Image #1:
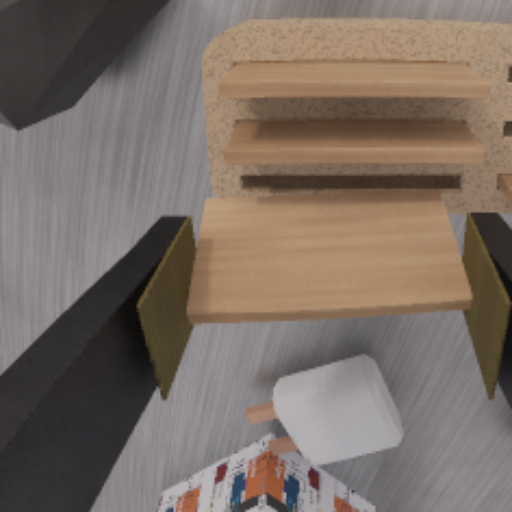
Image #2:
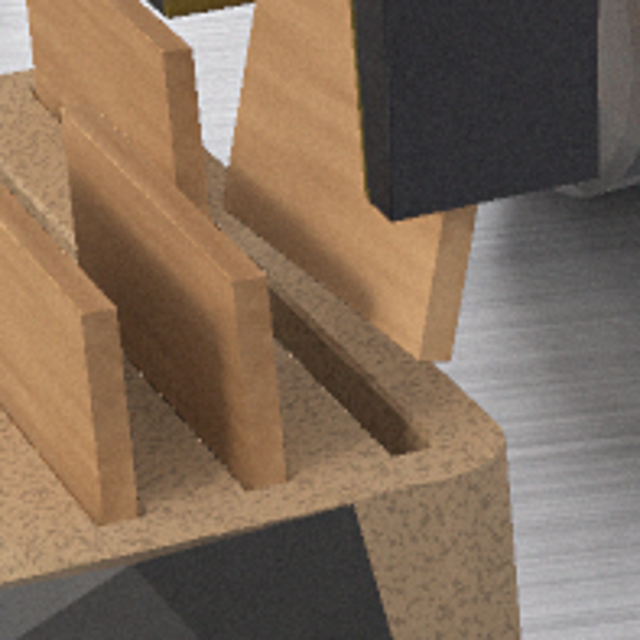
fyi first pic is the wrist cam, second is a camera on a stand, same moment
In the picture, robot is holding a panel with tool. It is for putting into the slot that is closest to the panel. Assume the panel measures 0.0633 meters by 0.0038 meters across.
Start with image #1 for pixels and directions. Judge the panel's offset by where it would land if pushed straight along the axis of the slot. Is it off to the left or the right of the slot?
left

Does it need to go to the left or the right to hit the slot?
right

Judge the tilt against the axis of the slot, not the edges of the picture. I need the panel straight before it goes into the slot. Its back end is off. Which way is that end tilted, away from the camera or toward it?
Away from the camera.

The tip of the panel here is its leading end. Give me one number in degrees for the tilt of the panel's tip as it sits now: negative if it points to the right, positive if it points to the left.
+3°
